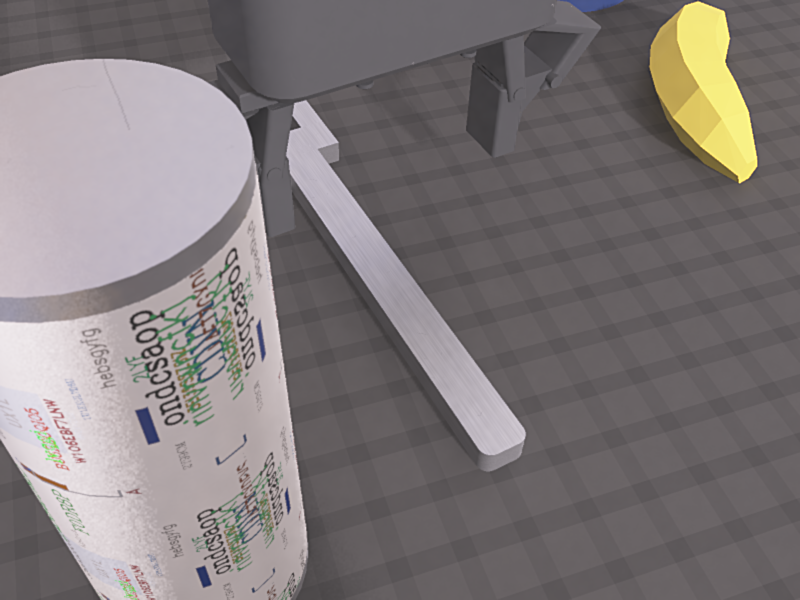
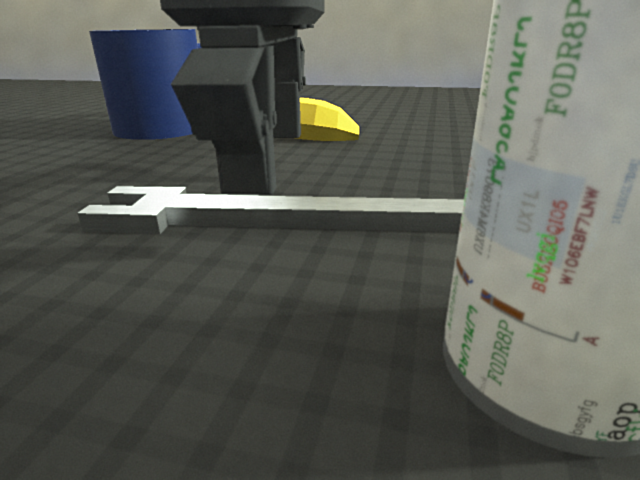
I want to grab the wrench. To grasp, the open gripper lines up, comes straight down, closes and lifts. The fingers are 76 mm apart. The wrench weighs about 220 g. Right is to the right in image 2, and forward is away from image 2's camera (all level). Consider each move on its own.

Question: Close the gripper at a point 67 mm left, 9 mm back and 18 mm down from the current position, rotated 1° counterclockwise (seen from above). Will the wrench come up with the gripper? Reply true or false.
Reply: true

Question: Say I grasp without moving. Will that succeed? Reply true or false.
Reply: false

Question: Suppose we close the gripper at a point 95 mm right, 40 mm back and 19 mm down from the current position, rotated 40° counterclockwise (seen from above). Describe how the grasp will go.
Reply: A finger hits the wrench on the way in.

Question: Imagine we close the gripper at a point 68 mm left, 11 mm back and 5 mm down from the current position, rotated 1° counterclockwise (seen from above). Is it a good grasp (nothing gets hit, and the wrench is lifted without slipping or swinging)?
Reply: No.

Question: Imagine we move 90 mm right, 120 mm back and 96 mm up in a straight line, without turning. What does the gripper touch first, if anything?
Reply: The can

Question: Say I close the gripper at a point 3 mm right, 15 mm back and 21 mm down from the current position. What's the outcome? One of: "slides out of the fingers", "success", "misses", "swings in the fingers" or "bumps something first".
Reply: success

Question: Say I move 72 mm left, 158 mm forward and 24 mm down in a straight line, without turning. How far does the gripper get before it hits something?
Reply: About 141 mm
